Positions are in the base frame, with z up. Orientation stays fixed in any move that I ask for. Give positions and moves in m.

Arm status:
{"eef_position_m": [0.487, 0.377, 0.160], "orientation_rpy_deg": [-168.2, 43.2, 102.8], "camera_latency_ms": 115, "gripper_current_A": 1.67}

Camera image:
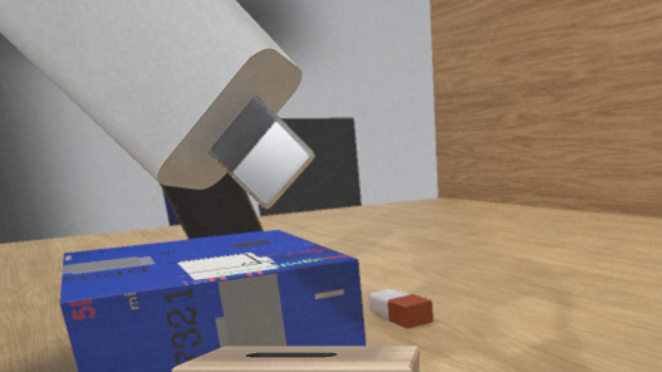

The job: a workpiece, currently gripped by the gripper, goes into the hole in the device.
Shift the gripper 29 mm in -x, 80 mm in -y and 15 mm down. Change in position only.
[-0.029, -0.080, -0.015]
